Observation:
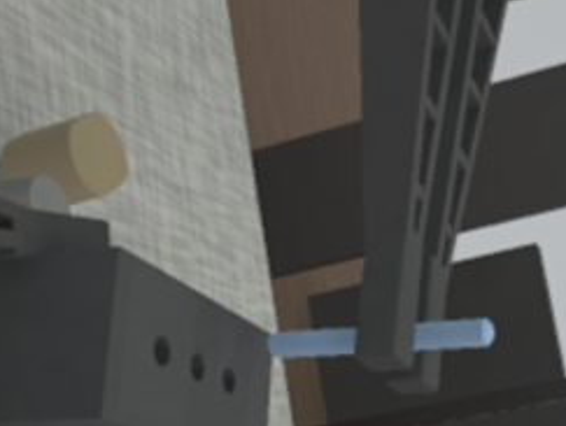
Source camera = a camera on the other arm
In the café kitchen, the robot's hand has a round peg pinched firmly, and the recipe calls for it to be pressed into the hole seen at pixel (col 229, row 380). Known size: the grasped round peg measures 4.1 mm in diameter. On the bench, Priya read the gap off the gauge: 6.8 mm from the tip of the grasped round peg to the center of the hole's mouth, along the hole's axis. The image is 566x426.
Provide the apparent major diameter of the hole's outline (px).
27

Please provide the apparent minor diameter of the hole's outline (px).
13

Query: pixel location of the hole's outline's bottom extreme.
(230, 393)

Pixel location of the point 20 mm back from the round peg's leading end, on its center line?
(381, 338)

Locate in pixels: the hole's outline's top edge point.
(229, 366)

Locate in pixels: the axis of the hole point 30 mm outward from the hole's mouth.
(402, 372)

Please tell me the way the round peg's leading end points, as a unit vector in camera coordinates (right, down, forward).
[-0.92, 0.06, 0.38]

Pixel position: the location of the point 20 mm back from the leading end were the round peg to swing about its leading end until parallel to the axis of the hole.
(385, 339)

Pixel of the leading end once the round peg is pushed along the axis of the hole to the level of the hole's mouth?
(234, 347)

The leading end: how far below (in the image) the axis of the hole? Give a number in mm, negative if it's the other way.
-5

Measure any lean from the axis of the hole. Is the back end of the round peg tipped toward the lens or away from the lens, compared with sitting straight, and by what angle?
Toward the lens, 5°

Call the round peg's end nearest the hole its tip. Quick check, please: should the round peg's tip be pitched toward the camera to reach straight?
Yes
